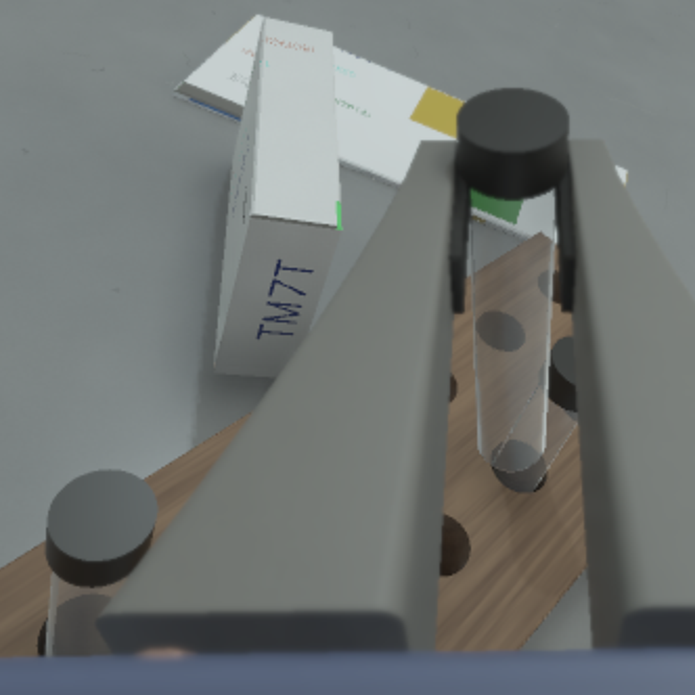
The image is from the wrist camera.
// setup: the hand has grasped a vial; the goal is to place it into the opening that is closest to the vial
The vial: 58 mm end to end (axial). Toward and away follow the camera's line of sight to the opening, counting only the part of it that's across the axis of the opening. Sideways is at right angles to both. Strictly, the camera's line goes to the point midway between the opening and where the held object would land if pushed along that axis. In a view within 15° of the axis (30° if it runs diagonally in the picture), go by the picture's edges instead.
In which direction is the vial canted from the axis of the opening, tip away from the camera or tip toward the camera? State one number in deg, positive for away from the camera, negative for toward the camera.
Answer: 10

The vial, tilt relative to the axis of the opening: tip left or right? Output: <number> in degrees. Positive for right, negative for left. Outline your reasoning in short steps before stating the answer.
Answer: Tip at (511, 445)
50 mm back along its center line: (512, 179)
If it were straight, that would be at (659, 195)
The difference has a component of 131.9 px left
At about 8.76 px/mm, that's 131.9 / 8.76 = 15.1 mm
Its top leans asin(15.1 / 50) = 18° that way, so its tip points right
Answer: 18

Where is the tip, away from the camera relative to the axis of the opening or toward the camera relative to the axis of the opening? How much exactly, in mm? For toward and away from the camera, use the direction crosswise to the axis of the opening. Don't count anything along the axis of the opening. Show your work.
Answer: Tip at (511, 445), opening at (438, 543)
Gap along the axis ≈ 37.5 mm
Pushed straight in, it lands at (436, 570)
Its miss has a component of 23.4 px toward the camera
Scale that way ≈ 5.18 px/mm
Offset = 23.4 / 5.18 = 4.5 mm
Answer: Toward, 4.5 mm

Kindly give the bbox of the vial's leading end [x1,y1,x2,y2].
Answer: [481, 419, 541, 471]

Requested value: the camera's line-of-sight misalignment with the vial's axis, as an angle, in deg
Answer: 35 degrees

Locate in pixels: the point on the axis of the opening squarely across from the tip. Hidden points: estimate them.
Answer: (510, 417)
